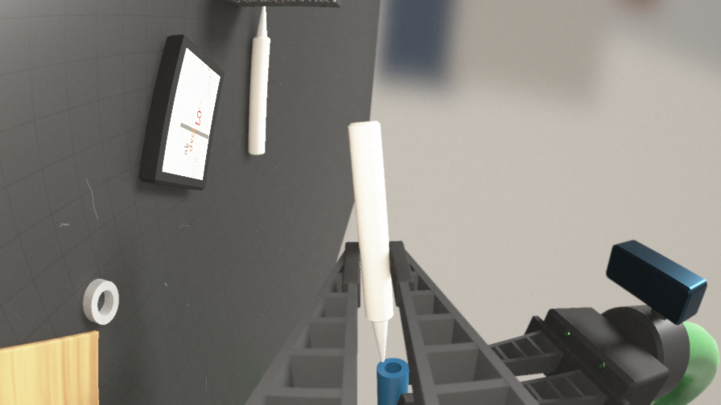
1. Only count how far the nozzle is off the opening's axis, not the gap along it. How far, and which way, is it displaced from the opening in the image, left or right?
4.4 mm left
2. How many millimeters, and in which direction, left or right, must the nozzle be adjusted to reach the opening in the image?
4.4 mm, right
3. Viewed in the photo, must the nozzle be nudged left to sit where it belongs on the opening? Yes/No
No
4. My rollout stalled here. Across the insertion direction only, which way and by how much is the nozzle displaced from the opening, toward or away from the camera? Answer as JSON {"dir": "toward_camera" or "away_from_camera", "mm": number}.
{"dir": "away_from_camera", "mm": 4.3}
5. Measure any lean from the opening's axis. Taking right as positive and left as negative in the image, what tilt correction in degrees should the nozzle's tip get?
-3°
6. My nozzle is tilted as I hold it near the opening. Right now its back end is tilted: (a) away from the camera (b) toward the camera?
a
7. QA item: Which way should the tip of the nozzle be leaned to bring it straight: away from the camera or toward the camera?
The tip should be leaned 2° away from the camera.
